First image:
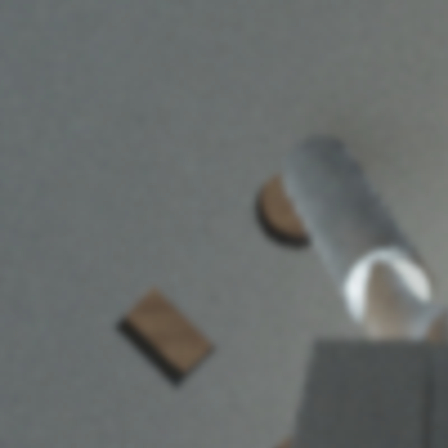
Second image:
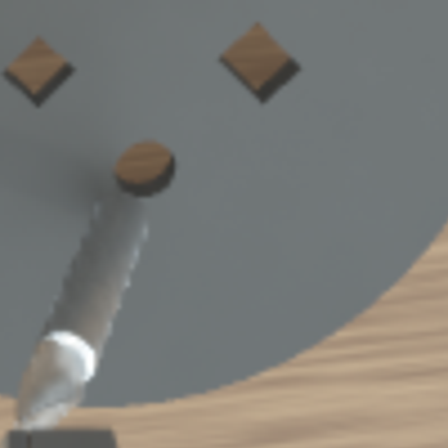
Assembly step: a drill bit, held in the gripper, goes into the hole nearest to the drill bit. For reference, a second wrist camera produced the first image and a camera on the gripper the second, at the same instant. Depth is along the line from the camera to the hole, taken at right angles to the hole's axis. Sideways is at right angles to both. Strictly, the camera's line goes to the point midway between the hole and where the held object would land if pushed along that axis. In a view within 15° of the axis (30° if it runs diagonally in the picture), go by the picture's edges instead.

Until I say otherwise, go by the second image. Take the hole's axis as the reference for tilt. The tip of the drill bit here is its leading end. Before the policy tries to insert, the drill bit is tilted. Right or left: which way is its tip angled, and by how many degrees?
Right, 19 degrees
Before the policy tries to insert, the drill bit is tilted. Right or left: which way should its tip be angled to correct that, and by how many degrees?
Left, 19 degrees
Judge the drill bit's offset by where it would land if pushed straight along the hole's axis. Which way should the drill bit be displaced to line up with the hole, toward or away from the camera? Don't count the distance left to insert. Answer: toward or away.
toward
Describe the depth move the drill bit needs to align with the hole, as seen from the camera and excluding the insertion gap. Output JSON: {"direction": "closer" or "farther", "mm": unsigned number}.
{"direction": "closer", "mm": 3.6}
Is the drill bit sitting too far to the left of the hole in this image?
Yes
